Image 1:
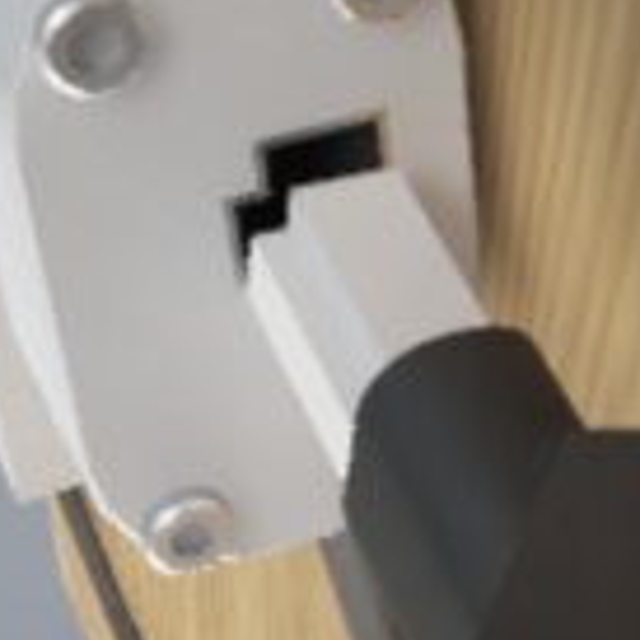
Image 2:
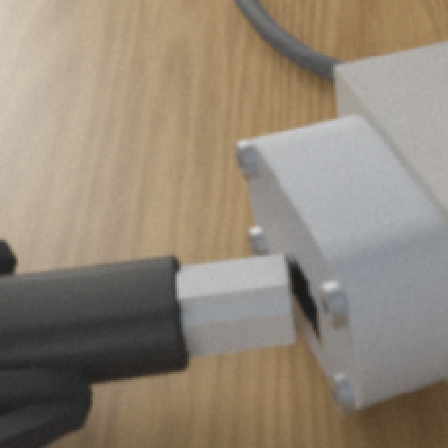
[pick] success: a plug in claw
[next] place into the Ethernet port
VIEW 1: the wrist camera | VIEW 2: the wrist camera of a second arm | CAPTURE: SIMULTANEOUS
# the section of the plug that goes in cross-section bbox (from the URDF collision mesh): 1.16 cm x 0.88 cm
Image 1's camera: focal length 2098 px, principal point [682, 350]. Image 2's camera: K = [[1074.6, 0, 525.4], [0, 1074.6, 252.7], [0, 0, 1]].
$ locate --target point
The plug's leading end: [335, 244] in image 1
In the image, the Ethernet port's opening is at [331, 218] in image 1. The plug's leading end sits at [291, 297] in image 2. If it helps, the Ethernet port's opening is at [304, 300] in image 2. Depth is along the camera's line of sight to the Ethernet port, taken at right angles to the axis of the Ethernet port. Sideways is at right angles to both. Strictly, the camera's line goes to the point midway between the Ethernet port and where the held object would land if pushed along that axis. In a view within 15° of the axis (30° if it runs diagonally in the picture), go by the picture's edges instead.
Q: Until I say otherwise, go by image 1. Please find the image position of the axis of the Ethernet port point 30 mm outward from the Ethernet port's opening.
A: [544, 507]

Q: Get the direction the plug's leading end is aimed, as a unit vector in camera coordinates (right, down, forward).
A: [-0.47, -0.72, 0.51]

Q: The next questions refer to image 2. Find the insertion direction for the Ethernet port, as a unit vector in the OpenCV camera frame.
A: [0.87, -0.28, 0.40]

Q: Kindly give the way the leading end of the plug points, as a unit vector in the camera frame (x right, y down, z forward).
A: [0.97, -0.12, 0.21]

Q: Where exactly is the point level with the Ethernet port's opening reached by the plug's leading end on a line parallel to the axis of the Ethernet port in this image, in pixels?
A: [302, 294]

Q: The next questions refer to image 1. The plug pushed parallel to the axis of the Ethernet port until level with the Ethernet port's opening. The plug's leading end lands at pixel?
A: [325, 231]

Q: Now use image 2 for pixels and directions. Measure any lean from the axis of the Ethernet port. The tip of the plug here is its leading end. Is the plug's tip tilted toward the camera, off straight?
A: Yes.

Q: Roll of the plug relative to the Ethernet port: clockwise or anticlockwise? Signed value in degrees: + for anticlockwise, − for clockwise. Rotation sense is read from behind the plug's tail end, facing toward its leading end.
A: -6

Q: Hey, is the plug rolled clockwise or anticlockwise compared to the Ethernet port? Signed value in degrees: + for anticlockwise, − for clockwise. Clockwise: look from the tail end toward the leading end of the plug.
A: -6
